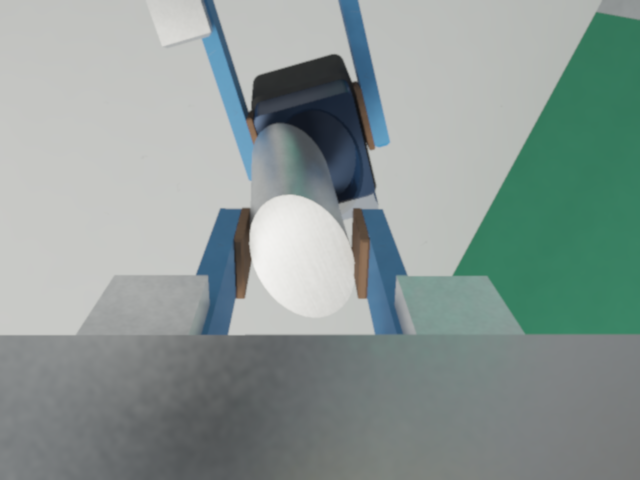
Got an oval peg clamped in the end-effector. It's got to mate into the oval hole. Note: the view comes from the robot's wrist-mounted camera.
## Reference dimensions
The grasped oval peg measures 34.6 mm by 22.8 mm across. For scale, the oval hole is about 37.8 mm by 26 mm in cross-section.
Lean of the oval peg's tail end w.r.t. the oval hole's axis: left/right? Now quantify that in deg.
2° right
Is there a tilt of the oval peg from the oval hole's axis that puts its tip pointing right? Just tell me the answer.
No
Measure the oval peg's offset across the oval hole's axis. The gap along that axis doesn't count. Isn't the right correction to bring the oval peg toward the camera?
No
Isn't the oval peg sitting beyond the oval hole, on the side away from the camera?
No
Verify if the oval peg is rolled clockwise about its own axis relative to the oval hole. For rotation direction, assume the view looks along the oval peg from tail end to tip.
No
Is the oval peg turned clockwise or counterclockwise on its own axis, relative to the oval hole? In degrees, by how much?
6° counterclockwise
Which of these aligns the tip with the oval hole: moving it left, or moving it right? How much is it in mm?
9.0 mm right
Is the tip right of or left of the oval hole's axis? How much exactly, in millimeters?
9.0 mm left
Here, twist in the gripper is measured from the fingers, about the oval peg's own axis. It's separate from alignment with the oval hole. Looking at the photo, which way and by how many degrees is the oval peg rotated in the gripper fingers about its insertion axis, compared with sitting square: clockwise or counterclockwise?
counterclockwise, 22°
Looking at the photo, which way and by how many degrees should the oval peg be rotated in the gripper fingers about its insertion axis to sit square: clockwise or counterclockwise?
clockwise, 22°
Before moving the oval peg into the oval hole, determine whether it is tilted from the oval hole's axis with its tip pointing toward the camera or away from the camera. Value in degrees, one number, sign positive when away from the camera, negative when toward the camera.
3
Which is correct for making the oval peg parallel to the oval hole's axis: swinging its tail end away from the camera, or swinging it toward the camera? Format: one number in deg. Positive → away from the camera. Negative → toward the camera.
3
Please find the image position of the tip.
(292, 174)
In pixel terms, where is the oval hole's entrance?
(319, 166)
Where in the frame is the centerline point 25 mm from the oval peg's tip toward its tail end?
(296, 208)
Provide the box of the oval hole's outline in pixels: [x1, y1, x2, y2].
[277, 111, 360, 216]
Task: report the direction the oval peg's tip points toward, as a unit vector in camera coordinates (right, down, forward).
[-0.09, -0.46, 0.88]
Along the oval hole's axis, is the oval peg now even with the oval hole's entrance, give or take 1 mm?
No
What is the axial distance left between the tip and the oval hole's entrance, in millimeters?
5.7
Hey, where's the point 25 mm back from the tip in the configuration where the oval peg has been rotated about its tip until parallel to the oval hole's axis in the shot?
(294, 212)
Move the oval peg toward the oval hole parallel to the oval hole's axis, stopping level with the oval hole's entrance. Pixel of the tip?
(291, 167)
